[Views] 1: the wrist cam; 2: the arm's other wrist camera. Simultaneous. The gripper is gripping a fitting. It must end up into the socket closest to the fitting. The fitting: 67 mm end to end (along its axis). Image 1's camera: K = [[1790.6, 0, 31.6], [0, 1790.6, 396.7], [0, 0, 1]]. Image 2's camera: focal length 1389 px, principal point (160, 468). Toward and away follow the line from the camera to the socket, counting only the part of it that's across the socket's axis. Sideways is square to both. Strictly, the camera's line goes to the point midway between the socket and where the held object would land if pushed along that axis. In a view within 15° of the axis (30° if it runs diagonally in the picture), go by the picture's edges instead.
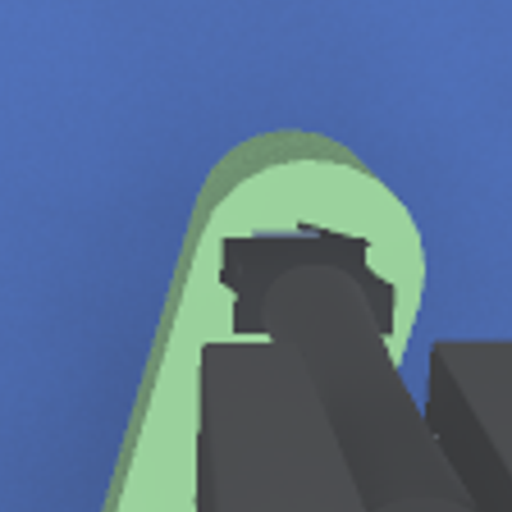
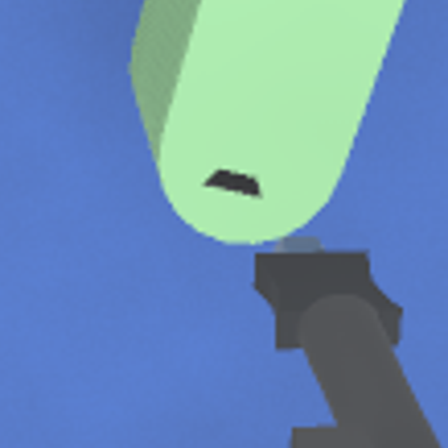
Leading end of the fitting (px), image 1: (283, 237)
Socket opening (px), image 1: (330, 243)
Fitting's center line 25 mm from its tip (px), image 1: (317, 319)
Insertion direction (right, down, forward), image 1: [0.08, -0.23, 0.97]
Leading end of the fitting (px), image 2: (298, 242)
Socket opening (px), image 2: (234, 182)
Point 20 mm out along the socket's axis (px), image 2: (268, 262)
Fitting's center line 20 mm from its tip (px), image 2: (333, 318)
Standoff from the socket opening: 11.4 mm
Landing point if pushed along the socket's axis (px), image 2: (277, 198)
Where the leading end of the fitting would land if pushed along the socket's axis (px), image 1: (276, 219)
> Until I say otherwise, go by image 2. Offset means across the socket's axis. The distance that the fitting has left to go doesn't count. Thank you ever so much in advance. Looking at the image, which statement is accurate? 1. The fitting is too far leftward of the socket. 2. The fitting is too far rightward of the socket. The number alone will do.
2
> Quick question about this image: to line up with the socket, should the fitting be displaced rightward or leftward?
It should be displaced leftward.
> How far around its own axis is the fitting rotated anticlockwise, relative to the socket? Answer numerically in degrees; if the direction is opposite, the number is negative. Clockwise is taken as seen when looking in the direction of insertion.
16
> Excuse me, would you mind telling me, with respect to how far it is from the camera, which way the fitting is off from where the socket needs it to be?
Too far from the camera
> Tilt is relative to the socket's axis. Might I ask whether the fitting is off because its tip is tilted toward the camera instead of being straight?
No
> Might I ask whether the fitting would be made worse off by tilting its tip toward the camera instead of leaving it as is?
No
